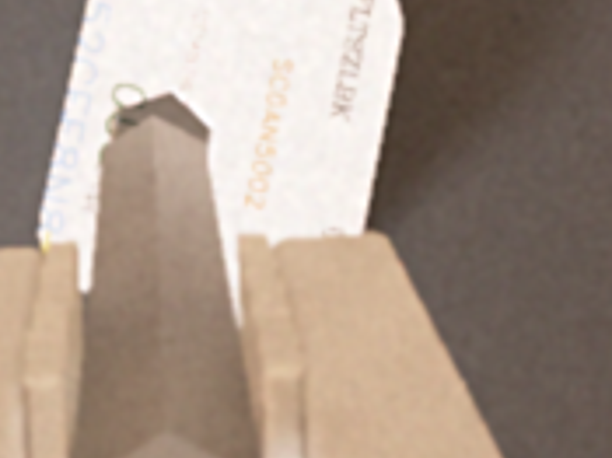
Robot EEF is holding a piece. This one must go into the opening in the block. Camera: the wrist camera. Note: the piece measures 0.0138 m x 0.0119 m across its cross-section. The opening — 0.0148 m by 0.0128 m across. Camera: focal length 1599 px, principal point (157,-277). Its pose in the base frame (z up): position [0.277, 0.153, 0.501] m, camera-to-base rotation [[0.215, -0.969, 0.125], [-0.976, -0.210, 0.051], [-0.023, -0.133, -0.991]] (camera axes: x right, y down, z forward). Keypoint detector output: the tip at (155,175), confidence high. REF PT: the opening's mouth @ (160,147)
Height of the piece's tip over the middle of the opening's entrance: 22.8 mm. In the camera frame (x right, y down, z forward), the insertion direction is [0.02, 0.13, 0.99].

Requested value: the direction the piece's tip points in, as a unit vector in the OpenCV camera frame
[-0.01, 0.02, 1.00]

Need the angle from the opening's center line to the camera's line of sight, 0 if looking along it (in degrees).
7°

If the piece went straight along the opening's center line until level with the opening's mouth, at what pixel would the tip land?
(159,149)

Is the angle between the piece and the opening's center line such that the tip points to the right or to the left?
left

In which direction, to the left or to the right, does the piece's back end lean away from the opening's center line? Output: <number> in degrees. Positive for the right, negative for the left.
2

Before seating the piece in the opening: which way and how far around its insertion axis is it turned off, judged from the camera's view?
counterclockwise 15°

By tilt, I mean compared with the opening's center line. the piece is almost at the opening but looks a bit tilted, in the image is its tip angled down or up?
its tip is angled up.

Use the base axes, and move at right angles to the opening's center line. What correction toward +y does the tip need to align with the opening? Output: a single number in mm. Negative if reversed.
-0.1

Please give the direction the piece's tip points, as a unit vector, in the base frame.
[0.10, 0.06, -0.99]
